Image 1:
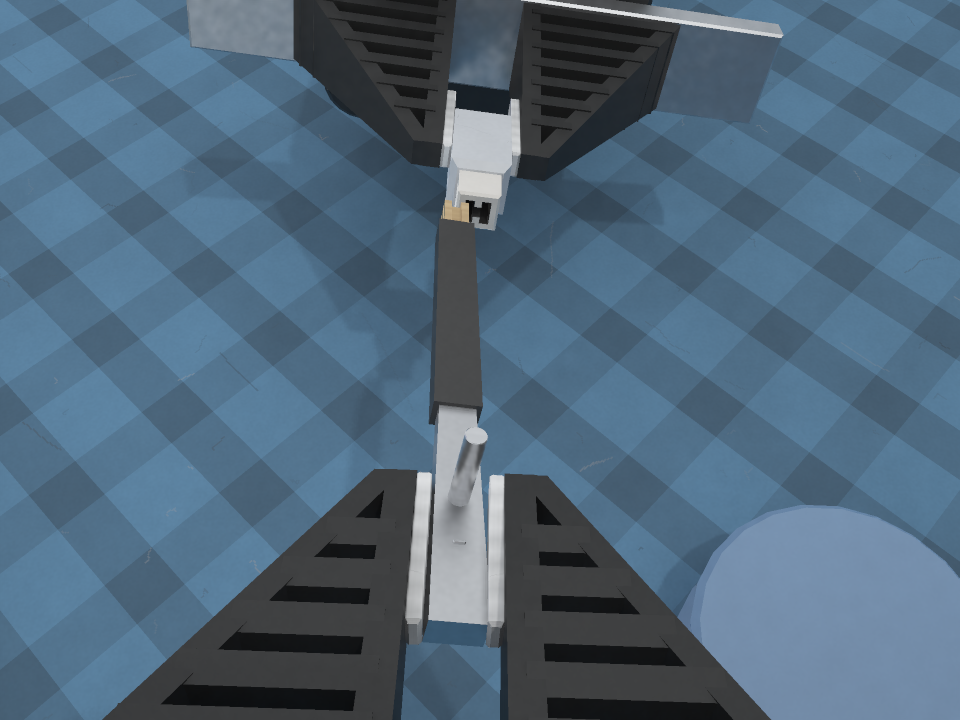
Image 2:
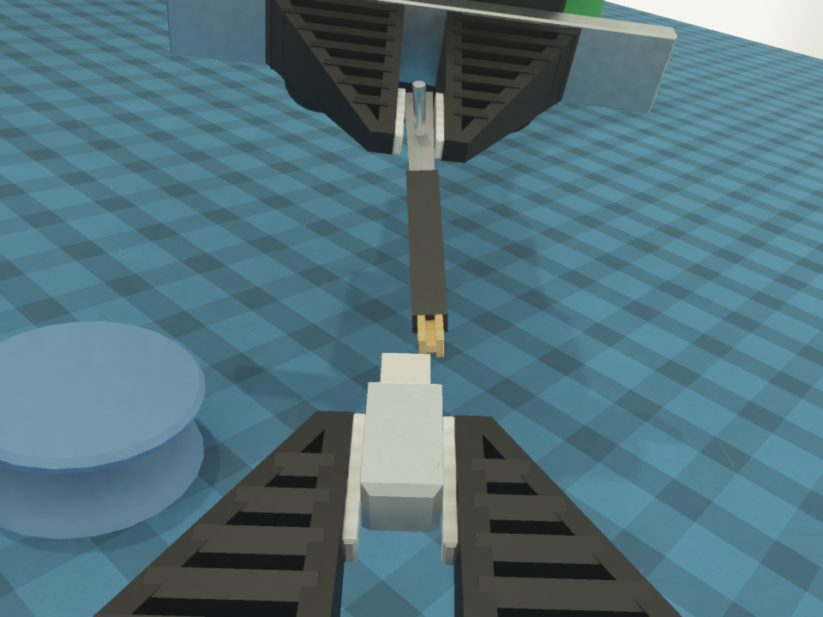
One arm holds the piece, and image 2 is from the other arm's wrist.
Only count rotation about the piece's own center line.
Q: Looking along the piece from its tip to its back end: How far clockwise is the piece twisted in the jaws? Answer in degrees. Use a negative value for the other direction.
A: -9
